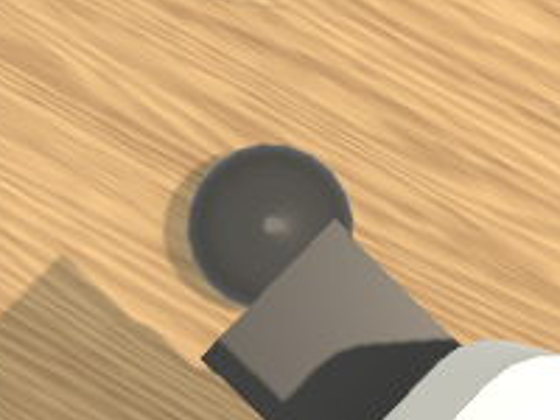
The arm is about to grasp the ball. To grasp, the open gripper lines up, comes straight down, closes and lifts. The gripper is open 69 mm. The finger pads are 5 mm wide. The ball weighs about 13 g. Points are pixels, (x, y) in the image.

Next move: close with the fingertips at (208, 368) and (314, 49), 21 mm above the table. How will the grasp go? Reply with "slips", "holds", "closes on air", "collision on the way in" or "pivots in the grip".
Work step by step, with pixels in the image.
Way in: clear.
The fingers overlap it by 14 mm from their tips.
Width at the pads: 33 mm
Once gripped, the pads press on it about 10° from head-on.
Weight: about 13 g
Center of mass: (269, 227), 3 mm horizontally from the middle of where it's gripped
The pads can hold that.
Answer: holds
